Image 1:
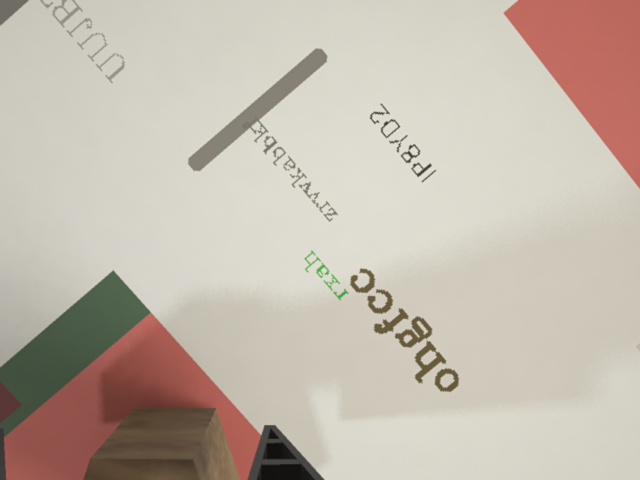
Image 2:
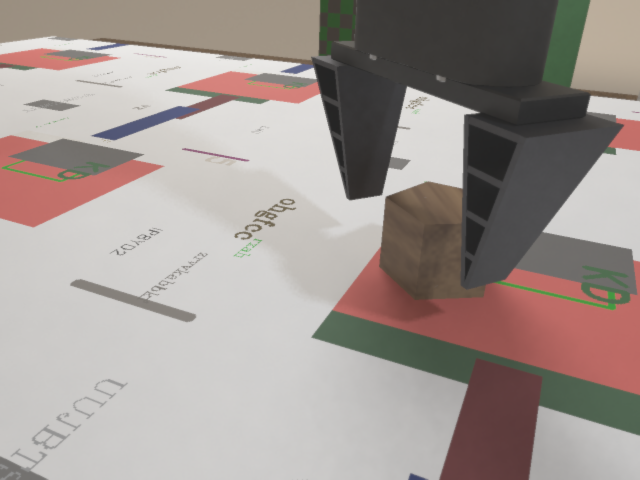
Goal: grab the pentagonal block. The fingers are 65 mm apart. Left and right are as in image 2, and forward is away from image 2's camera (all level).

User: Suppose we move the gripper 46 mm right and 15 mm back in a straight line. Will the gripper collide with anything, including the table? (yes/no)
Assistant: yes
